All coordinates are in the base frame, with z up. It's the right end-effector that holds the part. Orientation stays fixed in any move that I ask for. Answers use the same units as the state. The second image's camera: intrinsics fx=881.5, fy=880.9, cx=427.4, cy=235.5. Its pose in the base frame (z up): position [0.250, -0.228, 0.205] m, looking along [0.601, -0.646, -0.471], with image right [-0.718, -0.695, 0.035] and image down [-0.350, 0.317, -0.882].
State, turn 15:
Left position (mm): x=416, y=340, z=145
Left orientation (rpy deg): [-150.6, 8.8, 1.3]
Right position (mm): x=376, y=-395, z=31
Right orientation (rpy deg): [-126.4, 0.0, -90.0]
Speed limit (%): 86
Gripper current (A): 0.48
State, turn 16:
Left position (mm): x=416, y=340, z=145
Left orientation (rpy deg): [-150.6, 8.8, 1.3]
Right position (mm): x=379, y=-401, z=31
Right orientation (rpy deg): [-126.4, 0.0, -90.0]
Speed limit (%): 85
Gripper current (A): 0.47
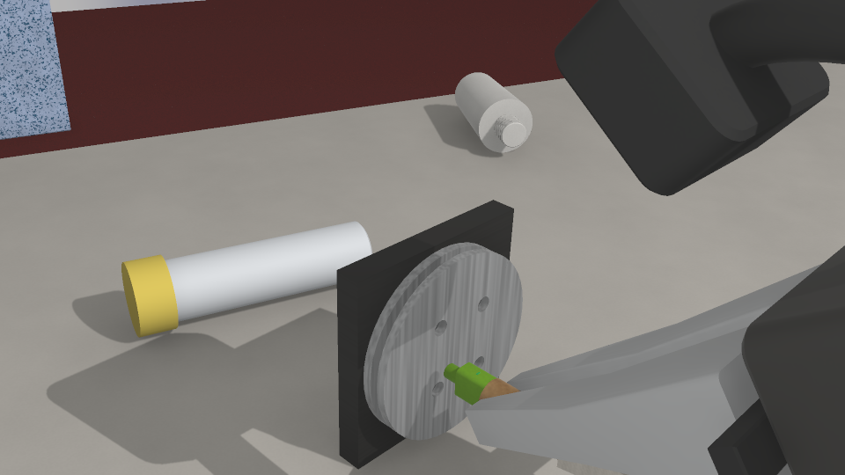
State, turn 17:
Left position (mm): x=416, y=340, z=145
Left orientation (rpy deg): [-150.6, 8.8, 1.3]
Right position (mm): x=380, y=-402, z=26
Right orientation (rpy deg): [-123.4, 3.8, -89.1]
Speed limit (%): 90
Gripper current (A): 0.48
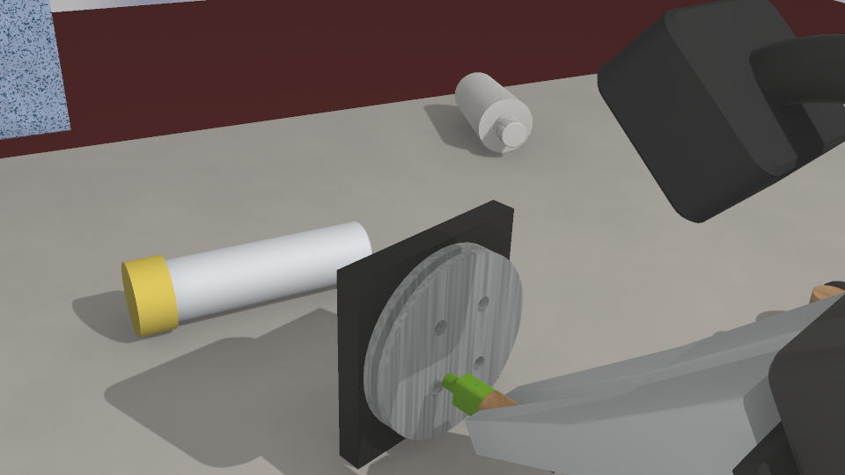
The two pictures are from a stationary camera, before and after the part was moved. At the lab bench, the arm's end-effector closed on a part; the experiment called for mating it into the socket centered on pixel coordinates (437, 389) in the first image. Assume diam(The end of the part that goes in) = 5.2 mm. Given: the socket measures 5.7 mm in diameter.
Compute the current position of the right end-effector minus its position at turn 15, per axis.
x=4, y=-7, z=-5
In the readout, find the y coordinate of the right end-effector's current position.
-402 mm
